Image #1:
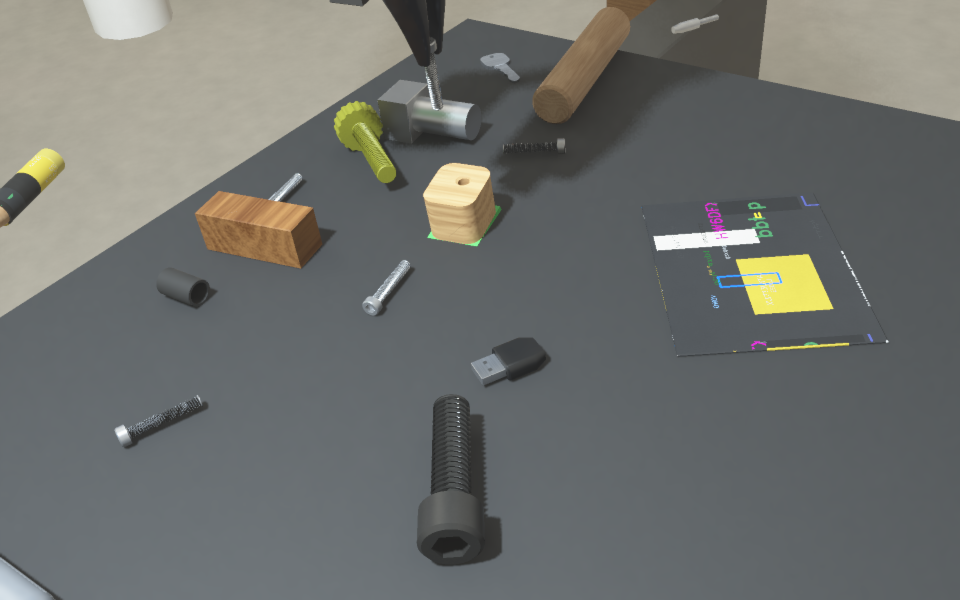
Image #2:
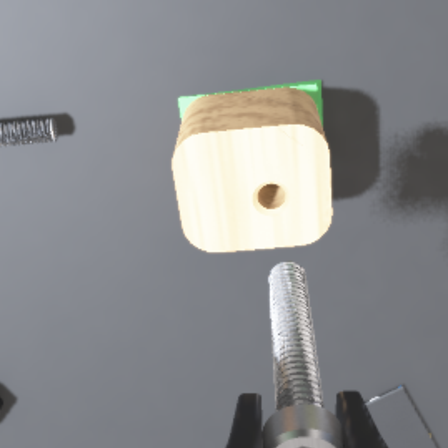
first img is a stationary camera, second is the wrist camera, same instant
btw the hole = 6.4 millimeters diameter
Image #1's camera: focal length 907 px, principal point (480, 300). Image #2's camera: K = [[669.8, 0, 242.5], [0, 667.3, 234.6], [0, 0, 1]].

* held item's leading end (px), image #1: (437, 107)
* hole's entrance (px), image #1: (463, 180)
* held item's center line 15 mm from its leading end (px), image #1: (433, 81)
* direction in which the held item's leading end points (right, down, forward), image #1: [0.12, 0.69, 0.71]
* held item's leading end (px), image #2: (287, 275)
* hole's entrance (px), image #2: (271, 198)
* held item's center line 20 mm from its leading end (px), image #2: (295, 358)
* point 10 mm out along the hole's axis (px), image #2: (273, 219)
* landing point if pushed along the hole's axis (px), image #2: (276, 165)
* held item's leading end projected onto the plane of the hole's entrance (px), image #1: (451, 176)
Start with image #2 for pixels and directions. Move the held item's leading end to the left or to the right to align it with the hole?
left
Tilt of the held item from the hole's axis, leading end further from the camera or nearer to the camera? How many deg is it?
0.9° nearer
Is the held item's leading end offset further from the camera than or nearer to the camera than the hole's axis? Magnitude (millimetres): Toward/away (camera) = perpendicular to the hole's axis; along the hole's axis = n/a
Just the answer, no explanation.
7.9 mm nearer
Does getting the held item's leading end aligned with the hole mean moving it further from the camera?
yes
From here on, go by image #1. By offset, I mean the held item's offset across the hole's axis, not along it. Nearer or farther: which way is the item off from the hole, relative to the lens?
Farther
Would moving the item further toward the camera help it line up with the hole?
Yes
